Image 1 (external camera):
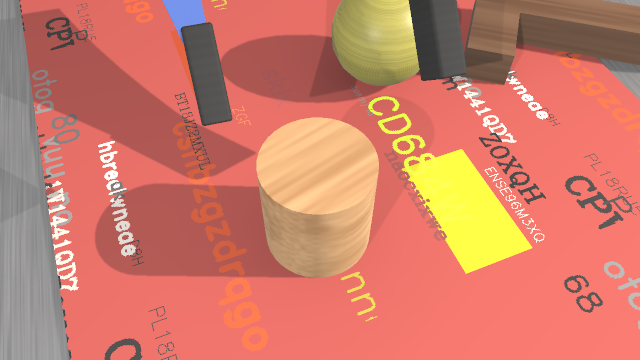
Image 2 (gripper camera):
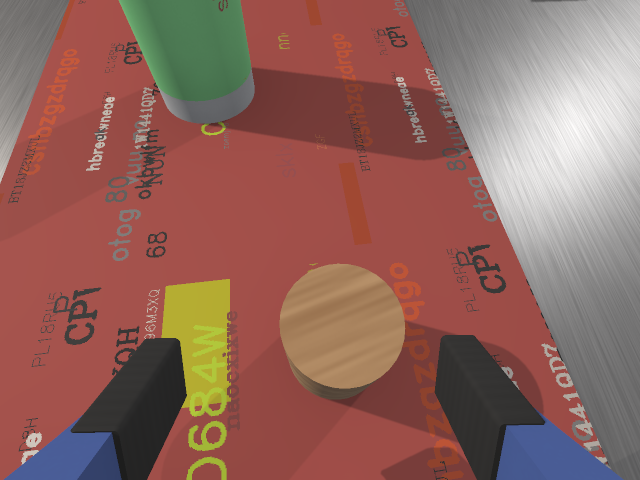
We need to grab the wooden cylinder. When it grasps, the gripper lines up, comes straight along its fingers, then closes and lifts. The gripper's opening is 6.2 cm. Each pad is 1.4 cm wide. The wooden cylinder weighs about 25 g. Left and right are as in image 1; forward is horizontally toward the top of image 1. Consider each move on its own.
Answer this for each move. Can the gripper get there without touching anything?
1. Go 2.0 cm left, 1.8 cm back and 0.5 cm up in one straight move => Yes.
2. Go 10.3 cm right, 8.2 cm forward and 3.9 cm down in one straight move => No.
